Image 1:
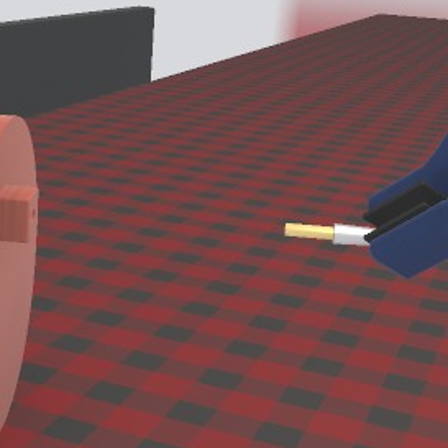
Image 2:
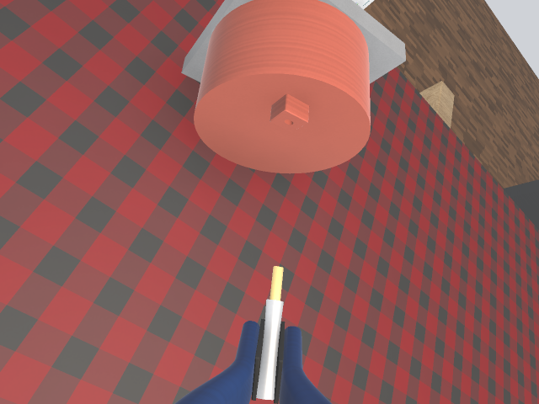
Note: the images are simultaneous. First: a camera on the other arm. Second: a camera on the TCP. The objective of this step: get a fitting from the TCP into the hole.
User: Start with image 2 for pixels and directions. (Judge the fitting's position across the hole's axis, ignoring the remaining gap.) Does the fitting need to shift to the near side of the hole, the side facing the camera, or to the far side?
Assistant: far
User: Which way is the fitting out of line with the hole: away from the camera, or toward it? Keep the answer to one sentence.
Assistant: It is out of line toward the camera.
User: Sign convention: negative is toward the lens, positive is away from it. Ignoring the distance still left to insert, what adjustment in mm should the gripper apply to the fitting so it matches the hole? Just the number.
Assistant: 1.3
